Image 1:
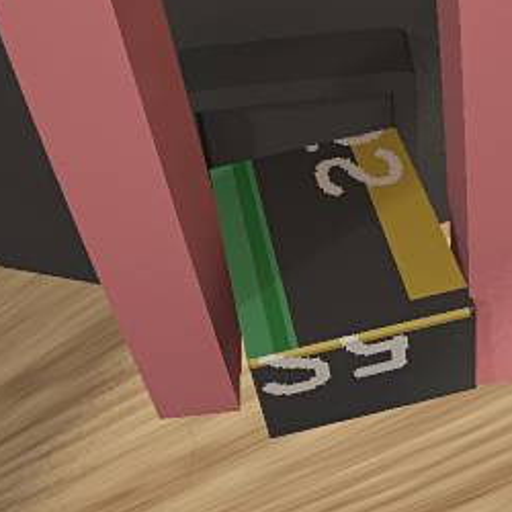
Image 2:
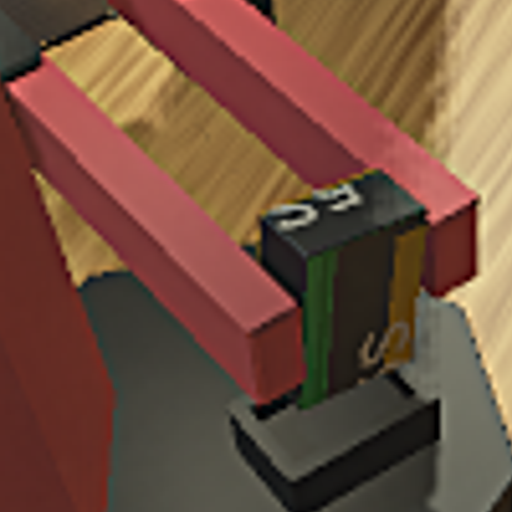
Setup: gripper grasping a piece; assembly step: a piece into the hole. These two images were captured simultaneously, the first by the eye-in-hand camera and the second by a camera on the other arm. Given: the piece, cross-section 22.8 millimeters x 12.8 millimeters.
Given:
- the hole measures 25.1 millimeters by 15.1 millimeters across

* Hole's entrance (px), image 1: (299, 149)
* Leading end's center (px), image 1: (309, 186)
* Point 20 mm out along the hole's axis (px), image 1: (302, 251)
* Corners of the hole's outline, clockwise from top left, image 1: (194, 112), (393, 92), (397, 185), (213, 202)
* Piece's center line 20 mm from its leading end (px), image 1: (343, 296)
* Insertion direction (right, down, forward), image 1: [-0.04, -0.77, 0.64]
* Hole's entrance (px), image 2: (332, 400)
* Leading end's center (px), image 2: (333, 365)
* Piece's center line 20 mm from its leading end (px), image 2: (340, 272)
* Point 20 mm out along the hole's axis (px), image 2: (322, 319)
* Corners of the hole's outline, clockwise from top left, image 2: (248, 408), (367, 341), (417, 392), (295, 462)
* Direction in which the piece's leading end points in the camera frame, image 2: [-0.06, 0.66, 0.74]
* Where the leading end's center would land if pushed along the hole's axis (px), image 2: (337, 397)
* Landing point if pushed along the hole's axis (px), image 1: (307, 147)
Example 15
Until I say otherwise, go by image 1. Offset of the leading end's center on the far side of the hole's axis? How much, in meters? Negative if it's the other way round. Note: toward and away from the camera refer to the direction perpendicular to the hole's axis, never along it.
0.000
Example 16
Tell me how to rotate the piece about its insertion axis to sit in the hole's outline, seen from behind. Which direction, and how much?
Clockwise, 2 degrees
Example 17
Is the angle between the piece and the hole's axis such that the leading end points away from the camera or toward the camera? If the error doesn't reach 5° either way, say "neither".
neither
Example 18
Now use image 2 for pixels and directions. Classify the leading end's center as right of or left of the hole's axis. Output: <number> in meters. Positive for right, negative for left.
0.001
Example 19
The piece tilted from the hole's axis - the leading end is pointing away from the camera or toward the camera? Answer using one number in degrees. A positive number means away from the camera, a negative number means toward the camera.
-5
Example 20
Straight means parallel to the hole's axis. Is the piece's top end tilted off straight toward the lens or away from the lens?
Away from the lens, 5 degrees.
